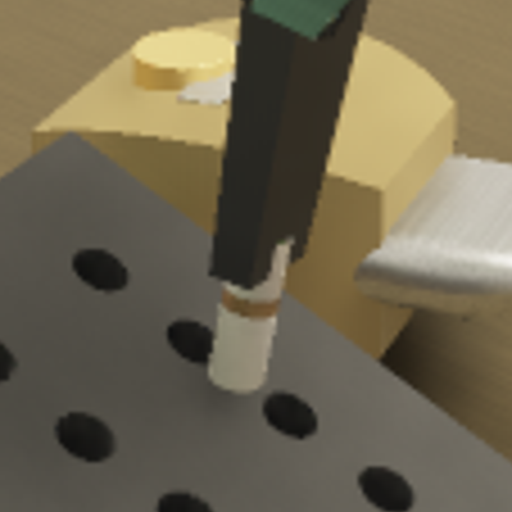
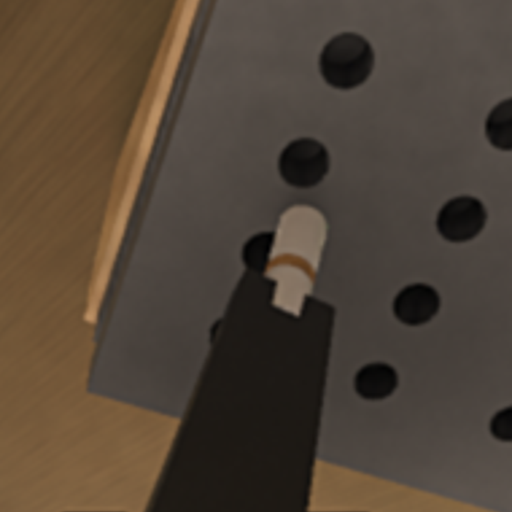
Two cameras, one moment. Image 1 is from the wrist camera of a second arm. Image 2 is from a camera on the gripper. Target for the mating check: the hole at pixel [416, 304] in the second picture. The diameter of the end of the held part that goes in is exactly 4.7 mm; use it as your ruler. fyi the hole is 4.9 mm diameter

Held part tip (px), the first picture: (235, 378)
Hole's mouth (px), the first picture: (85, 436)
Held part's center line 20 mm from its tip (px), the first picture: (277, 158)
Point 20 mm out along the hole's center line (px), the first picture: (184, 258)
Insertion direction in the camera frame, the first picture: [-0.44, 0.74, 0.51]
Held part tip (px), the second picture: (304, 223)
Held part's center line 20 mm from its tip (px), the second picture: (263, 375)
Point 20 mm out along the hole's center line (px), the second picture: (441, 414)
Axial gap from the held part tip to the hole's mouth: 0.1 cm
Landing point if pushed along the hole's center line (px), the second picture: (303, 217)
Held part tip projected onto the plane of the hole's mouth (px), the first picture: (229, 389)
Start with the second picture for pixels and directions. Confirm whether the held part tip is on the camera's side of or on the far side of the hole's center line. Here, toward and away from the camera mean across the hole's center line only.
Camera's side
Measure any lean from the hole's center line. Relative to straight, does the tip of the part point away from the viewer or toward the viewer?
toward
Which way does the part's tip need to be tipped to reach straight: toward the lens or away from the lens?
Away from the lens, by 13°.
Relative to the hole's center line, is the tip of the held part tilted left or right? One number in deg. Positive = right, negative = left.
+16
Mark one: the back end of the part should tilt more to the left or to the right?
right
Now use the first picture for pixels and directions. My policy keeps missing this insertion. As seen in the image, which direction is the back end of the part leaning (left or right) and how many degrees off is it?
Left, 17 degrees
